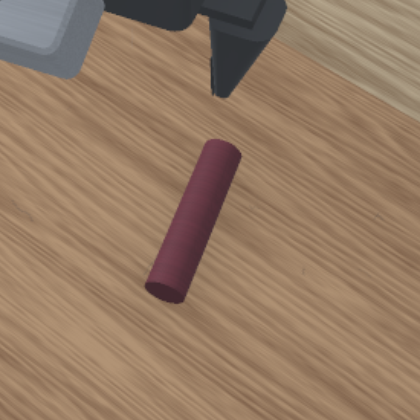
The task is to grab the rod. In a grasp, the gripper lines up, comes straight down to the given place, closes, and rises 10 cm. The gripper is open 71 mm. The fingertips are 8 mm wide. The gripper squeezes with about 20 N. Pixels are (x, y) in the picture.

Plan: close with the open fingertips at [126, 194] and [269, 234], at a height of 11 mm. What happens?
It's held firmly, and lifts cleanly.
